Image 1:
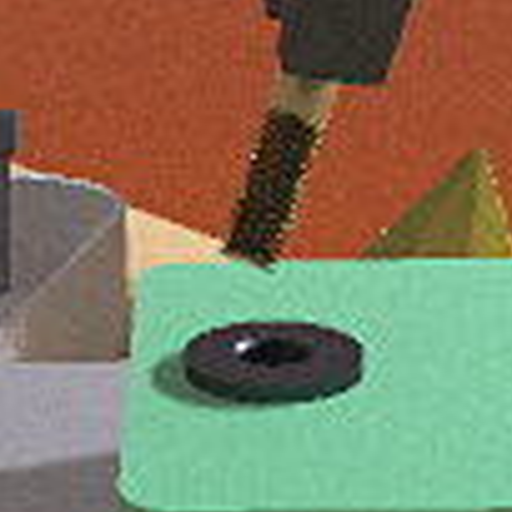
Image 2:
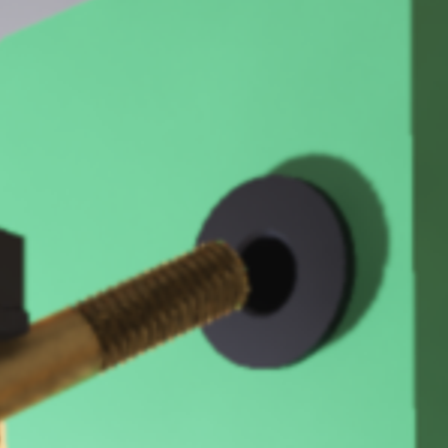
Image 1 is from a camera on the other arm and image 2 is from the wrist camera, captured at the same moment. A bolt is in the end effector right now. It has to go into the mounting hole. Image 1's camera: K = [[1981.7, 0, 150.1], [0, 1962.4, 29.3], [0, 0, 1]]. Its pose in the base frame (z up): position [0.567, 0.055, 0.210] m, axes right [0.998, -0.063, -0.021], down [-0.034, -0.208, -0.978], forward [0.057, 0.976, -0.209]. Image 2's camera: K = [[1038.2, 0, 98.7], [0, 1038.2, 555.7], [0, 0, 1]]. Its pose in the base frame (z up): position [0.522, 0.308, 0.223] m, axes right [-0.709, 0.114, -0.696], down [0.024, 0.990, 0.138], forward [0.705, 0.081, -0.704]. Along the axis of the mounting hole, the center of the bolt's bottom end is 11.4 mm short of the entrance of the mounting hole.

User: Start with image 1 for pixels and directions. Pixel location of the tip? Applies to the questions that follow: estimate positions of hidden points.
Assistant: (245, 263)

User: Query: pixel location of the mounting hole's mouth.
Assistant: (273, 351)

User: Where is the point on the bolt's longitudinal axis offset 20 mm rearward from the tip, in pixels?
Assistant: (297, 113)

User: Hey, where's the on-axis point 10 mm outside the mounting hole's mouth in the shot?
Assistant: (273, 275)

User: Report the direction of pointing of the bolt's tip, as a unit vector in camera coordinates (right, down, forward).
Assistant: [-0.33, 0.93, -0.16]

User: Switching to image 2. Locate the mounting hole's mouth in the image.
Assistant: (261, 274)

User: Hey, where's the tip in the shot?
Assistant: (226, 273)

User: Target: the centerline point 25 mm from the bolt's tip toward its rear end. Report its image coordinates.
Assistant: (32, 364)

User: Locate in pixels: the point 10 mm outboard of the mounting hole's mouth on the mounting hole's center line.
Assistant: (209, 269)

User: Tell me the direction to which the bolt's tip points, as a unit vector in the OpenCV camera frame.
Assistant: [0.83, -0.46, 0.32]

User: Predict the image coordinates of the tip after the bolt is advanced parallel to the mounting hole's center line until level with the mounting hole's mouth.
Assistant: (285, 279)

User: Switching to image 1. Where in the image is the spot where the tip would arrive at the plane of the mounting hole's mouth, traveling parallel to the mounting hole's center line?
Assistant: (246, 349)

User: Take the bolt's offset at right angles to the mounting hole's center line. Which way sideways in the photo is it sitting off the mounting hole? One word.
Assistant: left

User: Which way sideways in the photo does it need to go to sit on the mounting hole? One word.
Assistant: right

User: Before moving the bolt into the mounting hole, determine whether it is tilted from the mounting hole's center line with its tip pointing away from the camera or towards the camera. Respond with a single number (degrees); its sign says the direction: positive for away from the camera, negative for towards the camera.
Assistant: -23

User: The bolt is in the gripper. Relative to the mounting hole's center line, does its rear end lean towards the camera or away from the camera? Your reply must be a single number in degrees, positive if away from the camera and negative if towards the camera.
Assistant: 23

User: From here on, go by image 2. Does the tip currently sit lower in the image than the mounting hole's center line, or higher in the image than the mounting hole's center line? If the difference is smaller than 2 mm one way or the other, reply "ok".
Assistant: ok
